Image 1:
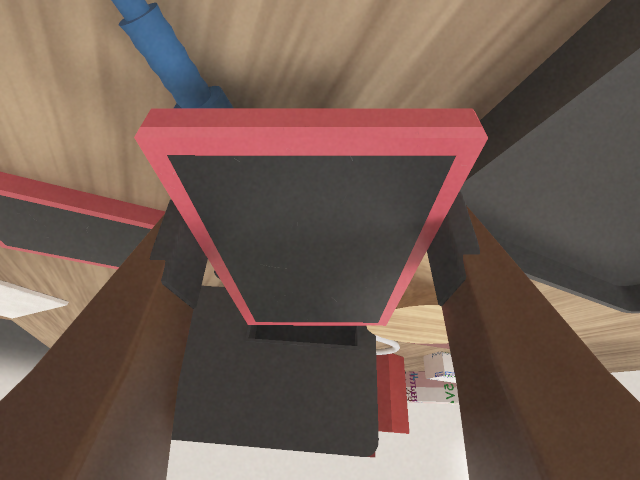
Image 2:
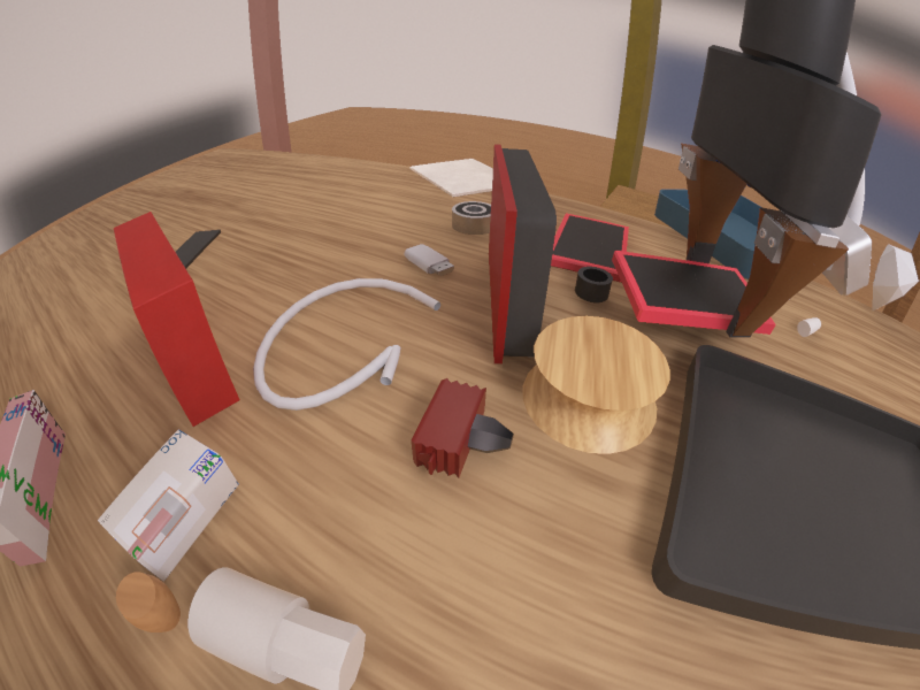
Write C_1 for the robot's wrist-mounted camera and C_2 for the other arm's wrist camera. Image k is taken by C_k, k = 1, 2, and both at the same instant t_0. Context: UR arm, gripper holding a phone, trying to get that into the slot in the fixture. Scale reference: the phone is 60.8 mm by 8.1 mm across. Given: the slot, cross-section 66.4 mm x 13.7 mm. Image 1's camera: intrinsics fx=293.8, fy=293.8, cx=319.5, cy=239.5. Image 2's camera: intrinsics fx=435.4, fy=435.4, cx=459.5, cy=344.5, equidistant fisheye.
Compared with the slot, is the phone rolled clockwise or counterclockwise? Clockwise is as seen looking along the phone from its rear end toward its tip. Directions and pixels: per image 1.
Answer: counterclockwise
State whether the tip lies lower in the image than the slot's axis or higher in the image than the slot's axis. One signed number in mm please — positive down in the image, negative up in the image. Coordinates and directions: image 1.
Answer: 9
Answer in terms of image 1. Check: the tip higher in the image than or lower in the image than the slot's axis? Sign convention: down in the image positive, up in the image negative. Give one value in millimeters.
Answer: 9
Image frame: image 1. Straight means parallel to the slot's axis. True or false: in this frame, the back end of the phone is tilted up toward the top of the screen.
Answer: True
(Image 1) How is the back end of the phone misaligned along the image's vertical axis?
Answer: Tilted up
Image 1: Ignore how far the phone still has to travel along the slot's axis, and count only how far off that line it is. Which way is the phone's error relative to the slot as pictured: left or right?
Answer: Right
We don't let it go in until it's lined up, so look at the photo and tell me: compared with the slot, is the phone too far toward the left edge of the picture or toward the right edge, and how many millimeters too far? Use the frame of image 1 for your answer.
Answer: Toward the right edge, 9 mm
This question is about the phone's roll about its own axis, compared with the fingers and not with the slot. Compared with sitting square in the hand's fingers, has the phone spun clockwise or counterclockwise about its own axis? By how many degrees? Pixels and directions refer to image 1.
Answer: 0.1 deg counterclockwise
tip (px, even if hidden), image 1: (317, 317)
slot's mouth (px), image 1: (303, 330)
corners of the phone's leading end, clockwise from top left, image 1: (253, 311), (381, 311), (382, 323), (251, 323)
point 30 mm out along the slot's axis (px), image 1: (300, 315)
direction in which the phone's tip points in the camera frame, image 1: [0.00, 0.57, 0.82]
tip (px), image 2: (624, 282)
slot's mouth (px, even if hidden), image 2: (534, 280)
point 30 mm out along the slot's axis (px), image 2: (582, 283)
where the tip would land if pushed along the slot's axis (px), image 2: (537, 277)
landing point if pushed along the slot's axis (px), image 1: (318, 345)
